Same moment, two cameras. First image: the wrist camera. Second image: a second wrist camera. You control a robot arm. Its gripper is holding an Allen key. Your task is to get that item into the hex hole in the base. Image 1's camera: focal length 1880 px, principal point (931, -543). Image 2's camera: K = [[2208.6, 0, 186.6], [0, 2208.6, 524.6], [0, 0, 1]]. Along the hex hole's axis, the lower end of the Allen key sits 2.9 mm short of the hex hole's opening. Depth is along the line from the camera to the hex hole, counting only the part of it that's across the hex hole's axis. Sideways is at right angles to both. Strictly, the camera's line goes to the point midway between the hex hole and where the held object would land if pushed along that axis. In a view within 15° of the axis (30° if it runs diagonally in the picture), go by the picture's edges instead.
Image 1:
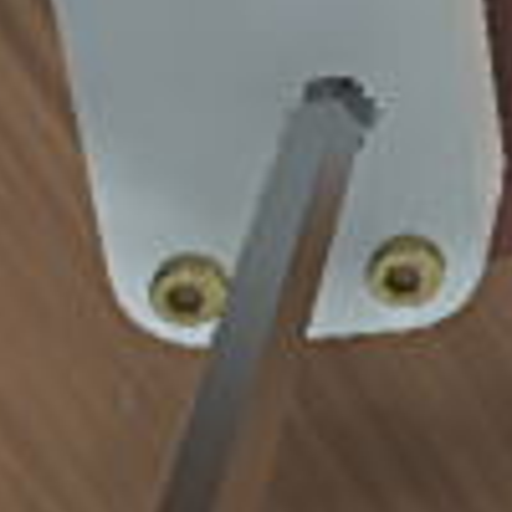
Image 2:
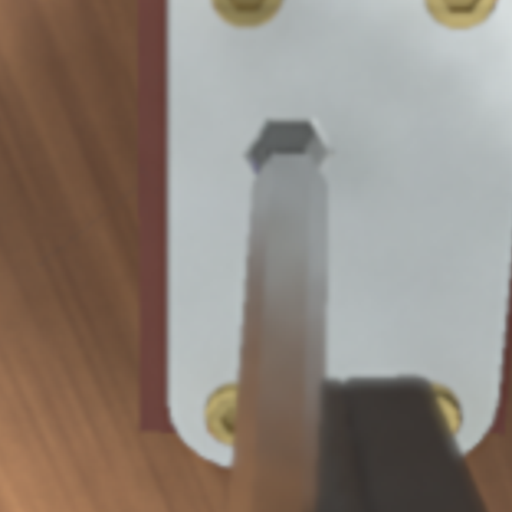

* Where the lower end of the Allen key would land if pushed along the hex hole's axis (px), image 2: (288, 165)
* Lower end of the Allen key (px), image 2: (290, 182)
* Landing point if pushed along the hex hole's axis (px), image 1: (332, 103)
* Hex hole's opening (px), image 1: (333, 114)
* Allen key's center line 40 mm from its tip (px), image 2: (277, 490)
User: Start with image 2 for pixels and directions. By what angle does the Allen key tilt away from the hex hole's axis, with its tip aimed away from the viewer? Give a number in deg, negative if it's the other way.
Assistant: -1
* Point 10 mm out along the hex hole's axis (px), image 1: (297, 210)
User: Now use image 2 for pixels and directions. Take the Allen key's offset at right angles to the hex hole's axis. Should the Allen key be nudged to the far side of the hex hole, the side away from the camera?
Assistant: No
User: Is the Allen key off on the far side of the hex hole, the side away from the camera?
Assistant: Yes
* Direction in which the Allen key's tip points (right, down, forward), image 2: [0.06, -0.58, 0.82]
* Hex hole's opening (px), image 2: (289, 154)
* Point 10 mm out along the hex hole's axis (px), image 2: (295, 213)
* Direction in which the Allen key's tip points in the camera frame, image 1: [-0.13, -0.25, 0.96]
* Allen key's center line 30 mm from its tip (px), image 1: (217, 470)
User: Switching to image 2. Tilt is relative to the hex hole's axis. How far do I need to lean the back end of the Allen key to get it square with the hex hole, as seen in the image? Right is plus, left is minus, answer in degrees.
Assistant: 3°
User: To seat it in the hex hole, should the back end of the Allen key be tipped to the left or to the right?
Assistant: right
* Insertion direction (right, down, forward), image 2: [0.00, -0.55, 0.83]
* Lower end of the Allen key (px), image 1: (322, 129)
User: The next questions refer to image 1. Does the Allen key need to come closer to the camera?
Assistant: No.
